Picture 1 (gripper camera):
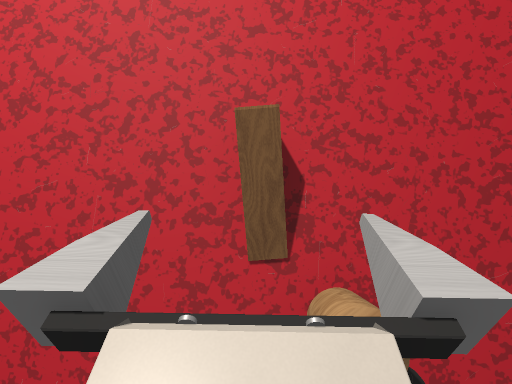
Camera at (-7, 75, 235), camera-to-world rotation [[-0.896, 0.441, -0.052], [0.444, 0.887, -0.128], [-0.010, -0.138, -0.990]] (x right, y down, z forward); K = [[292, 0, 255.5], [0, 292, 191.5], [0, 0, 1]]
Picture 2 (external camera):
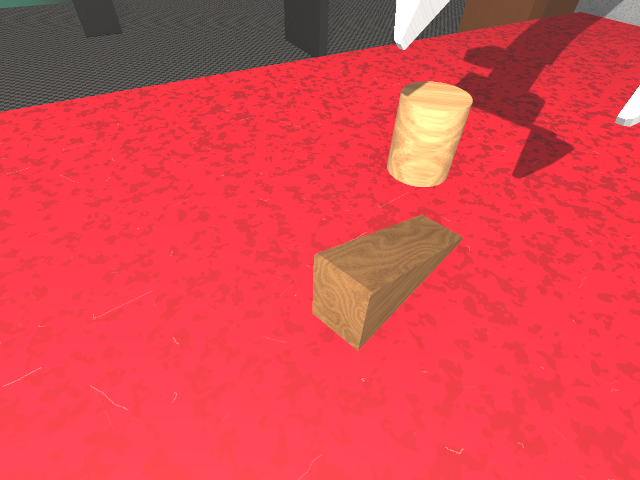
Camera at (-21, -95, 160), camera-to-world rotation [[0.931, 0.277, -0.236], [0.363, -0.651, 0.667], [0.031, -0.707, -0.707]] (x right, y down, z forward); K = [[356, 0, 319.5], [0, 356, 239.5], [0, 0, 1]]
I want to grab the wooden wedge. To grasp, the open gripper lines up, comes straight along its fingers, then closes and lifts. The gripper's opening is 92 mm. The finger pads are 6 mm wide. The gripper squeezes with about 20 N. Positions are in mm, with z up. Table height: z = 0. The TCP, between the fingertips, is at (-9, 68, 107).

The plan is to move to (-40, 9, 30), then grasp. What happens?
It's held firmly, and lifts cleanly.

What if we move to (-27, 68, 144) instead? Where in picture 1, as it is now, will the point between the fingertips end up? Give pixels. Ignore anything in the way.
(306, 183)

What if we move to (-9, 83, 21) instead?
(266, 241)
